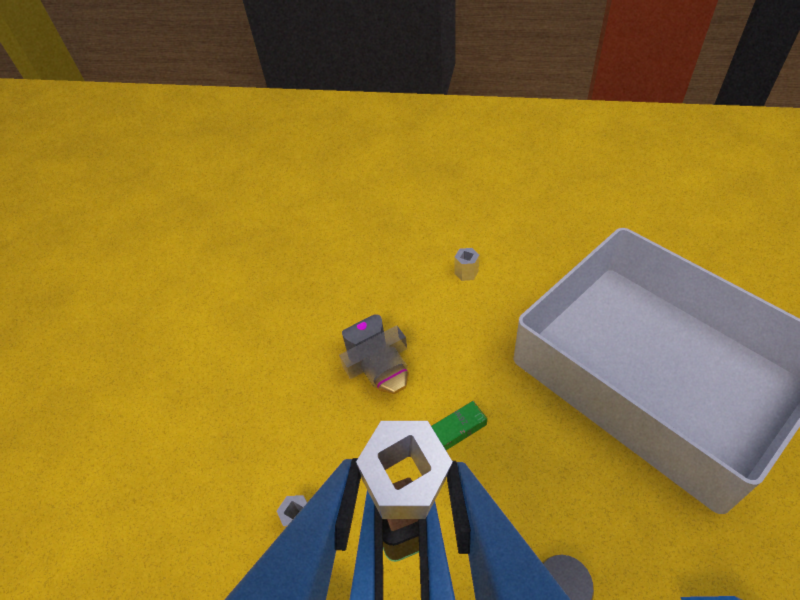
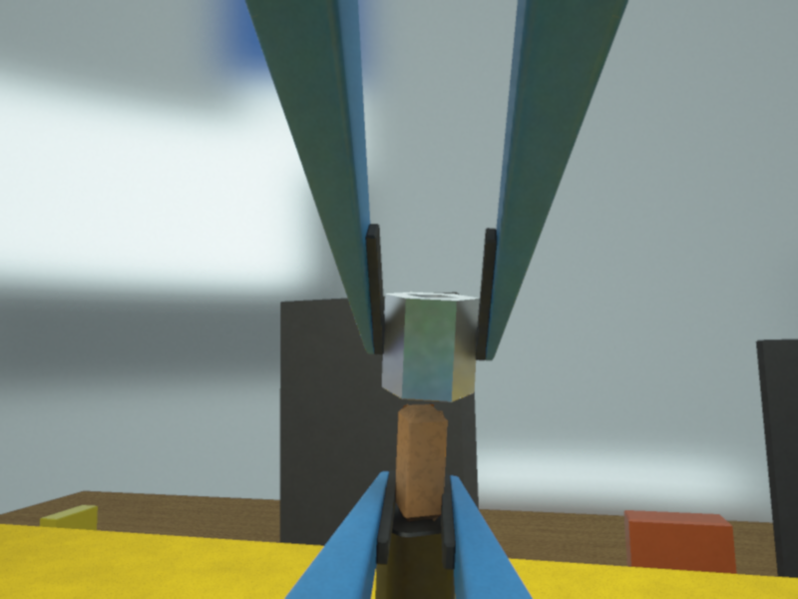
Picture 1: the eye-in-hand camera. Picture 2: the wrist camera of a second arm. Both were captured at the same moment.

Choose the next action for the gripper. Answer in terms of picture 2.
Twist the grasped hex adapter 9.3° clockwise, as seen from its rear end. Shift the grasped hex adapter 1.0 mm left and 4.0 mm closer to the camera. Then push it straight on.
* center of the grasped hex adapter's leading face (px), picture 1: [403, 480]
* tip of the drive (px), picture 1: [400, 497]
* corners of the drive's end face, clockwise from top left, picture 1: [382, 489], [408, 479], [418, 506], [392, 517]
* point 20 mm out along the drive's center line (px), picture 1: [400, 484]
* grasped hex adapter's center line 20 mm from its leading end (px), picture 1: [404, 464]
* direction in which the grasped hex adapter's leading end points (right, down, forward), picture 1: [0.00, 0.48, 0.88]
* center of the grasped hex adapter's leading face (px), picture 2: [427, 390]
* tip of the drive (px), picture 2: [422, 407]
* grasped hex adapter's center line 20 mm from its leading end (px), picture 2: [431, 309]
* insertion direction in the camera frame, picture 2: [-0.04, 1.00, 0.08]
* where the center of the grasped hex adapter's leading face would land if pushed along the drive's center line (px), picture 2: [427, 403]
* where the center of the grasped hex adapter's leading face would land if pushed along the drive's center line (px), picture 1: [403, 482]
